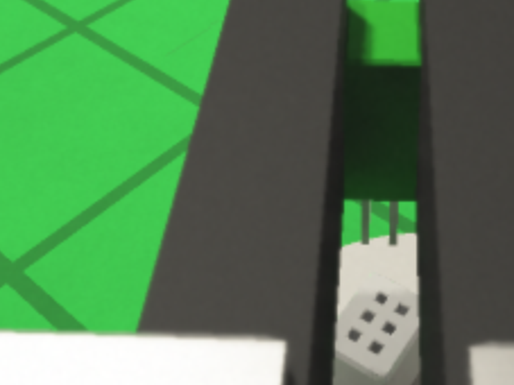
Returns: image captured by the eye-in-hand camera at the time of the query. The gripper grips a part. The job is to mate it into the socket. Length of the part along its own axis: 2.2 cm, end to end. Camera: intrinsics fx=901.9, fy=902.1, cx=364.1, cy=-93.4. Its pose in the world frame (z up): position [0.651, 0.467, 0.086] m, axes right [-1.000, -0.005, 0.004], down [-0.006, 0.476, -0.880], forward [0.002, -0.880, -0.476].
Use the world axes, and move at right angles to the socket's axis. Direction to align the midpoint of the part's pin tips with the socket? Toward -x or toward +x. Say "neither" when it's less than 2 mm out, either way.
neither
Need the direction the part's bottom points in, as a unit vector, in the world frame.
[0.00, 0.00, -1.00]
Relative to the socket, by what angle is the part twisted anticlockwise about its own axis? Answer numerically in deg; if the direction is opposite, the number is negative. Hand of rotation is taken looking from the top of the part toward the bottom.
31
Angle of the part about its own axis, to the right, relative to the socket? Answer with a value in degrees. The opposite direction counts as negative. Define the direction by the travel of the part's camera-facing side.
31
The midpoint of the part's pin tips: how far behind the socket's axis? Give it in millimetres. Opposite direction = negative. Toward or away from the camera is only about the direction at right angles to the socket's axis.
-0.1
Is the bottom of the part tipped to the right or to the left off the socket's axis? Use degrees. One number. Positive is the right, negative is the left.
0
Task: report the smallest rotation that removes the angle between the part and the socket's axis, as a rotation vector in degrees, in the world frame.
[0, 0, 0]
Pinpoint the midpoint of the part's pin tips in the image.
x=379, y=219
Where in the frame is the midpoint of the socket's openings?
x=378, y=321
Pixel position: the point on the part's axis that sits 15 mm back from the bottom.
x=381, y=94
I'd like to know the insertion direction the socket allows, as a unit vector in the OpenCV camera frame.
[0.00, 0.88, 0.48]
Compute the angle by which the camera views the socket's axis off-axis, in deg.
37
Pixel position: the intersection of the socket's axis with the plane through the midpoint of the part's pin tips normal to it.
x=380, y=219
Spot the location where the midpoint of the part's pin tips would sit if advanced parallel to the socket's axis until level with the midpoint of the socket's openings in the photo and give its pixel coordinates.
x=377, y=322
